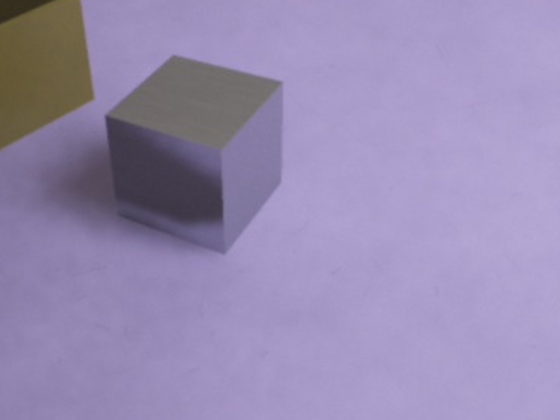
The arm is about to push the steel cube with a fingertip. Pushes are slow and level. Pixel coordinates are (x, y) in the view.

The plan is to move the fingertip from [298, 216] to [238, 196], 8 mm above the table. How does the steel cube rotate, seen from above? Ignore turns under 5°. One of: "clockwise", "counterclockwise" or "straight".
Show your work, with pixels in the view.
In the view, it goes mostly left.
The center of mass is at [198, 150]. Projected to the push's height, it's at [199, 182].
The push's line passes through the center of mass.
Pushing left, through the center of mass, slides it with almost no turn.
Answer: straight
